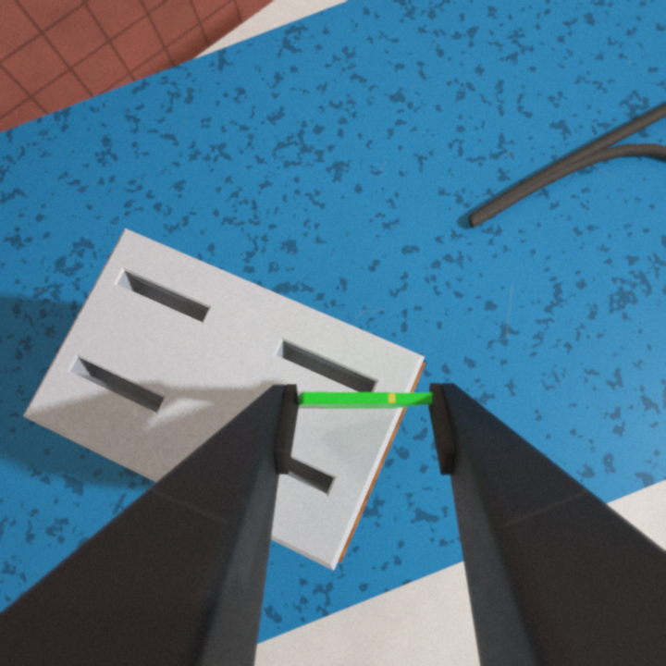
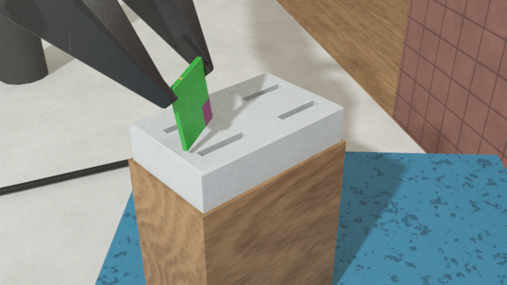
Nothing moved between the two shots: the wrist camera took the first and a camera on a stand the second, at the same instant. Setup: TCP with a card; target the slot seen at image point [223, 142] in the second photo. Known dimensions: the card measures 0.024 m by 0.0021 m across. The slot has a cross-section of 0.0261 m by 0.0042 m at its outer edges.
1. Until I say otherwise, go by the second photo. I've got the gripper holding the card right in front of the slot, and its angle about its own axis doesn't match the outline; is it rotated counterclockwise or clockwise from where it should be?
It's rotated 24° counterclockwise from where it should be.
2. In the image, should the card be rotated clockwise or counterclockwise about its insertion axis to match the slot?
clockwise
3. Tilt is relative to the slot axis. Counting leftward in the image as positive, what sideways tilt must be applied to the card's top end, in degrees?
-6°
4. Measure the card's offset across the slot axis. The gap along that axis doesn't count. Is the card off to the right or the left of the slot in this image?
The left
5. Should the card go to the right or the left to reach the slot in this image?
The right
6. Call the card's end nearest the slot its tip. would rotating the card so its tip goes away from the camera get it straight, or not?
no
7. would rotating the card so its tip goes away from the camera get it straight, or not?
no
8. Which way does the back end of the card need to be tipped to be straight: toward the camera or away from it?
The back end needs to be tipped away from the camera.
